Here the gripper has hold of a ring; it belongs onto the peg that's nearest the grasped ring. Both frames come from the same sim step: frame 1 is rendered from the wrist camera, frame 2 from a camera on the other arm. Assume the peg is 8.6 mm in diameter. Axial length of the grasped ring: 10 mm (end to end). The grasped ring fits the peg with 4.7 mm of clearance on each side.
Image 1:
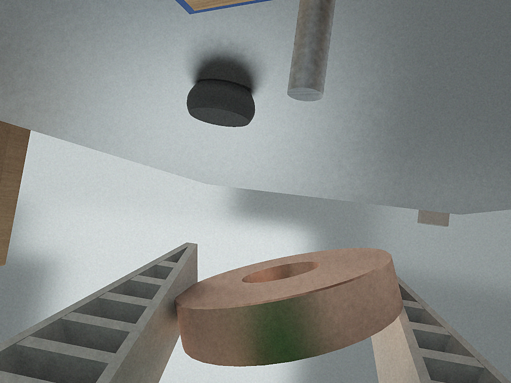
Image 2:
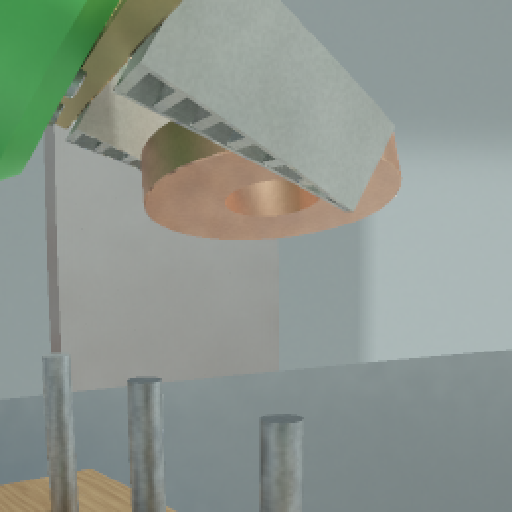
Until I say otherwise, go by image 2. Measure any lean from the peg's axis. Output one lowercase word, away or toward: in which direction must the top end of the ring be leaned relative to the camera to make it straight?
toward

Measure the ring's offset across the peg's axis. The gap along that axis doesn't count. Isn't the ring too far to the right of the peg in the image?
No

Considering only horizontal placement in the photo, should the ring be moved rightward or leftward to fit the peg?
It should be moved rightward.

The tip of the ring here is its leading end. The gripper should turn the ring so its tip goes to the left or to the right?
So the tip goes to the left.

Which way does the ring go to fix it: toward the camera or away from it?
Away from the camera, 1 mm.
